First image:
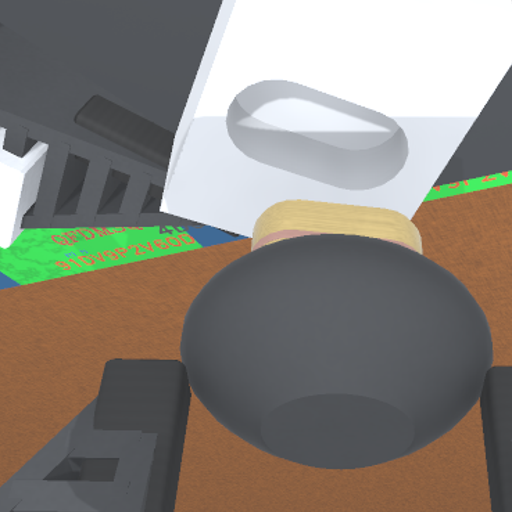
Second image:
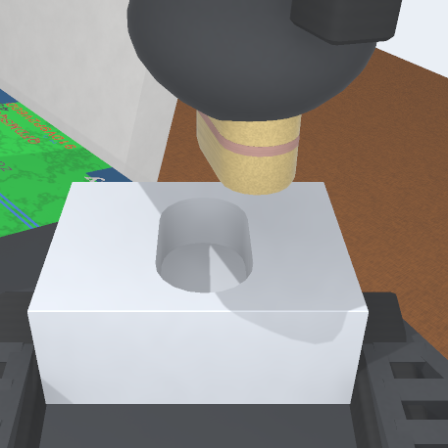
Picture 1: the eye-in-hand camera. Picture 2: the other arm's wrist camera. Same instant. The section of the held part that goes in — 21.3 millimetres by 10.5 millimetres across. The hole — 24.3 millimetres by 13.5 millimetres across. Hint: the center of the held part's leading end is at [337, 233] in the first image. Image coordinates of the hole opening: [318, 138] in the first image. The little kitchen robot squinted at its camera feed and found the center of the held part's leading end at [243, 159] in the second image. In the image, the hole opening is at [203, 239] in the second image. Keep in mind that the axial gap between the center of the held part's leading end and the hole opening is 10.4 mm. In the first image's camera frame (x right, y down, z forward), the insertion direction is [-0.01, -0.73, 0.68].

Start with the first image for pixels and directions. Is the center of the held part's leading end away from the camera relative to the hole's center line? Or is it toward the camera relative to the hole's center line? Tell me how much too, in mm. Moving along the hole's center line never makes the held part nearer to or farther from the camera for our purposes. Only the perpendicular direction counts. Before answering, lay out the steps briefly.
The first image: leading end at [337, 233], hole at [318, 138]
The second image: leading end at [243, 159], hole at [203, 239]
Let g be the gap along the axis, d the offset away from the first image's camera, and s the offset to the right in the first image
s ≈ 2.5 mm
In the first image it looks 11.9 mm out along the axis: 0.6 g + 0.8 d - 0.01 s = 11.9
In the second image it looks 5.5 mm across the axis (right is positive): 0.92 d - 0.38 s = 5.5
Solving: g = 10.5 mm, d = 7.0 mm
Final answer: Away, 7.0 mm
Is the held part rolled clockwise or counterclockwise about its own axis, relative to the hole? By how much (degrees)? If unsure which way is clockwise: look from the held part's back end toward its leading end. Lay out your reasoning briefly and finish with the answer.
Across its leading end, its midline runs from [258, 225] to [414, 241]
Matched to the hole, that would run from [263, 210] to [408, 254]
So it's rolled about 15° counterclockwise
Final answer: Counterclockwise, 15 degrees
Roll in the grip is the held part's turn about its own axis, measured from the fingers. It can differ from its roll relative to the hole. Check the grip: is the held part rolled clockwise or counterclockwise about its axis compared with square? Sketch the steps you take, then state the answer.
Across its leading end, its midline runs from [258, 225] to [414, 241]
Square in the fingers, that would run from [258, 232] to [415, 234]
So it's rolled about 7° clockwise
Final answer: Clockwise
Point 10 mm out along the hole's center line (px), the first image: [317, 188]
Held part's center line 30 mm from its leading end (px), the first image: [337, 431]
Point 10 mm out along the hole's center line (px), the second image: [204, 179]
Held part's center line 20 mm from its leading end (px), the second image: [249, 15]
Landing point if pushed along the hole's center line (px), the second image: [240, 221]
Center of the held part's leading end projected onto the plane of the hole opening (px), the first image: [337, 180]
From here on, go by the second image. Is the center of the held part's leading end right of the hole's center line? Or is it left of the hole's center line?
Right
